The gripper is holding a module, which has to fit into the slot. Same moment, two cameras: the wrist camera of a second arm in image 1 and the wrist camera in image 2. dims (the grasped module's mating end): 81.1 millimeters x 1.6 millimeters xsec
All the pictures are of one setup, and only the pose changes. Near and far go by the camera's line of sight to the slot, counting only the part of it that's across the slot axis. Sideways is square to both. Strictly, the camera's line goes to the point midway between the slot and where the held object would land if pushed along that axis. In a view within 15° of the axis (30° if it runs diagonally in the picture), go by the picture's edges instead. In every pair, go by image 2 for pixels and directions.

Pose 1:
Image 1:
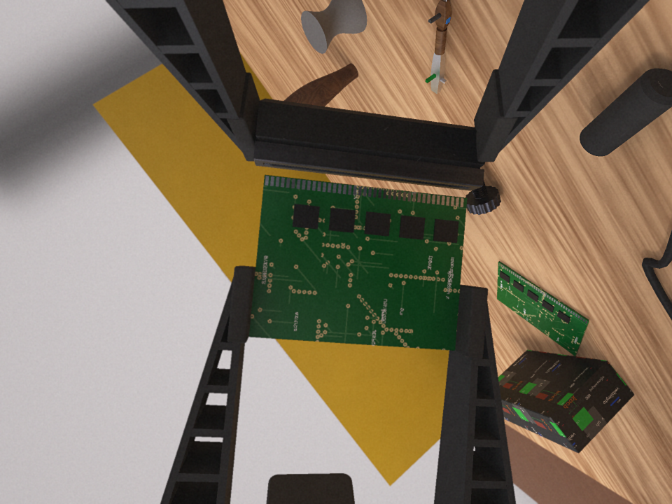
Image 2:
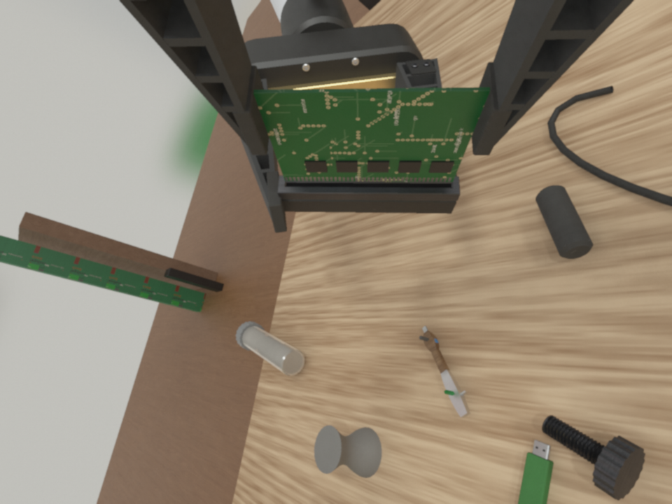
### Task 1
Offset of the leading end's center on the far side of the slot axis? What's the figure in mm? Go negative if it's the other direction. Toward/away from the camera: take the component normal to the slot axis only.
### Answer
0
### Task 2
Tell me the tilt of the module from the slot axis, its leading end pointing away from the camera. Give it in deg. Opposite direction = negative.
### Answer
0
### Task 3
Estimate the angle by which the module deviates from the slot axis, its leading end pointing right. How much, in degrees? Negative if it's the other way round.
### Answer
0
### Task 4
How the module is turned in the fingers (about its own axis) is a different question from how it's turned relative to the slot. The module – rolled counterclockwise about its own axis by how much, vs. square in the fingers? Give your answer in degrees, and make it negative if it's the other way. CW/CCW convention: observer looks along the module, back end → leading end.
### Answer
0
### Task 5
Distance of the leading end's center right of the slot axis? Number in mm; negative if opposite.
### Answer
0
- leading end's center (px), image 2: (367, 180)
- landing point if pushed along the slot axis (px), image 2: (367, 184)

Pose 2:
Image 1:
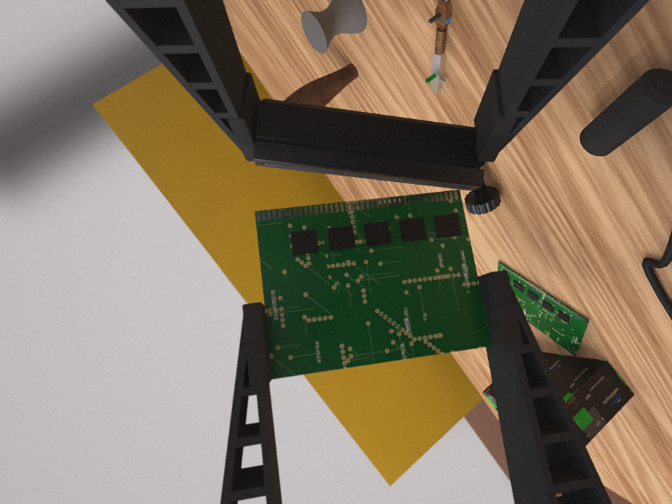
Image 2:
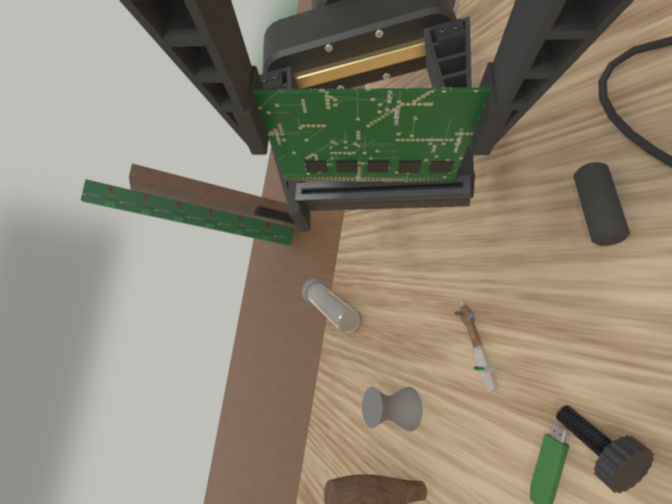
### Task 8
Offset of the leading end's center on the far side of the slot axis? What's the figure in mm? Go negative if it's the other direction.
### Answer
2
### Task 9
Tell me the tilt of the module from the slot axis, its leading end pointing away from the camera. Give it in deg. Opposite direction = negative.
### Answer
-3
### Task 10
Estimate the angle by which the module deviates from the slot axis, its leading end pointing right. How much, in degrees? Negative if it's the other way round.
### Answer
-16
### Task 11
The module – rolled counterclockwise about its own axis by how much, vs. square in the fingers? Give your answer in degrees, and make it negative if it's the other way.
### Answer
0
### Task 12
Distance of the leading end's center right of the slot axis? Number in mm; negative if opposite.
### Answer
-2
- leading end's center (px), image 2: (367, 180)
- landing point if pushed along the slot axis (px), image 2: (371, 186)

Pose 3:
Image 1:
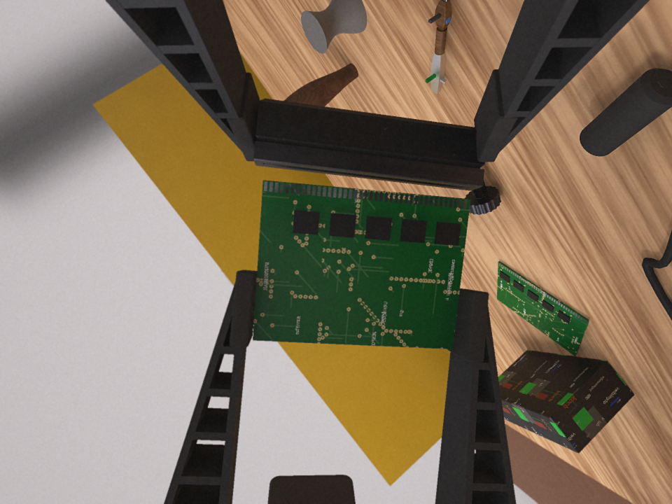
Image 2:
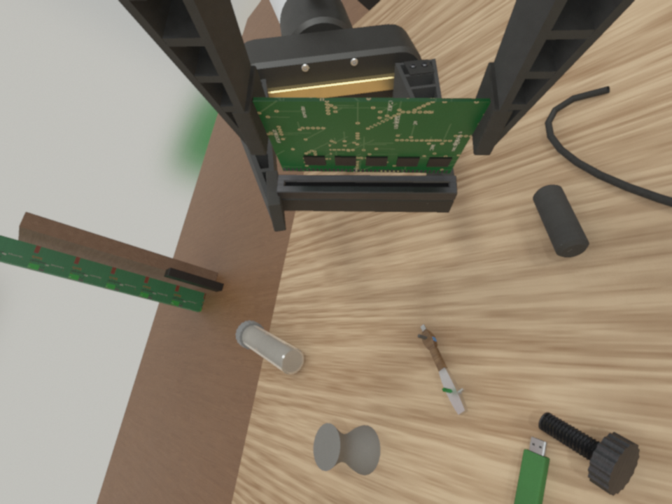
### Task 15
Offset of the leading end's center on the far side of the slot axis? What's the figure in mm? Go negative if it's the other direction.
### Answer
4
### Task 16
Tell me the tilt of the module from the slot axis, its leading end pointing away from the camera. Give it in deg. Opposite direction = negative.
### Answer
8
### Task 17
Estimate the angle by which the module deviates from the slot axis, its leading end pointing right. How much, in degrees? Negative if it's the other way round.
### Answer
-1
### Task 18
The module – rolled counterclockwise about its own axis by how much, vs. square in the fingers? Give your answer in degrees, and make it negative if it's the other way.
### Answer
0
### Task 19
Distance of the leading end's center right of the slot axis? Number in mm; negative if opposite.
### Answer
0
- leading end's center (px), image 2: (365, 170)
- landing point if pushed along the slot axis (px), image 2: (365, 177)
